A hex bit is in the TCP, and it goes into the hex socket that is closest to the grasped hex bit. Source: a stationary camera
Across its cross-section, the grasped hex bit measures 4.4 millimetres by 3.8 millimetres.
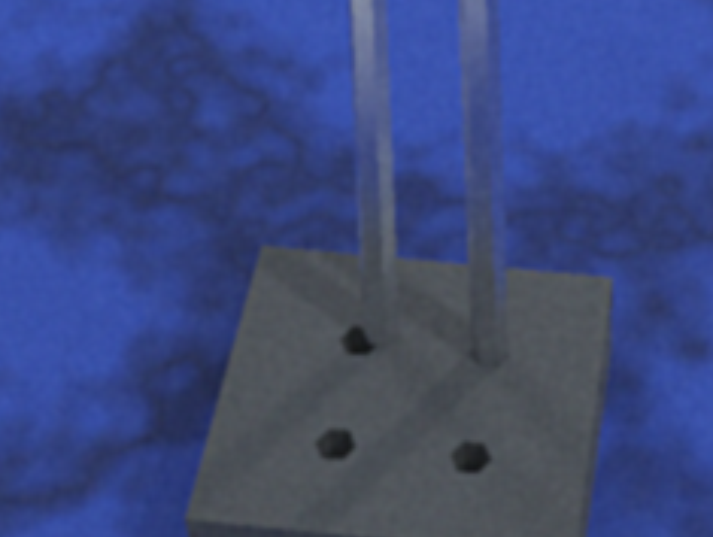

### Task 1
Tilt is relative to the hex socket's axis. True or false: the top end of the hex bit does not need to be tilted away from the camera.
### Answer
True
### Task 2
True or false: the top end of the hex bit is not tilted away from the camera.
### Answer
False
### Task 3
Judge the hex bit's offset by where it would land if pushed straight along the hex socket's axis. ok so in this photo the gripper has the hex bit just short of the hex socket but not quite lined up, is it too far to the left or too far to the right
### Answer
too far to the right
